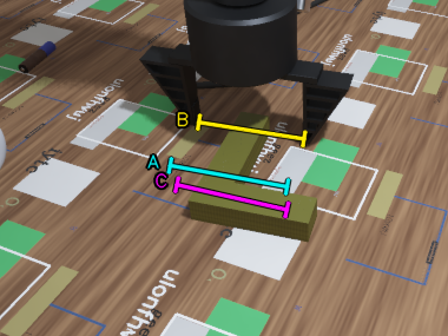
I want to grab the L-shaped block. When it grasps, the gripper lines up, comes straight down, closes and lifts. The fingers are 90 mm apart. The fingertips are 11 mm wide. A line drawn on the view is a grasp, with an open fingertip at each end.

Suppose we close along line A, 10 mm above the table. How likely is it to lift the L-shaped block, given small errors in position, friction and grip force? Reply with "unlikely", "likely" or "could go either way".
likely
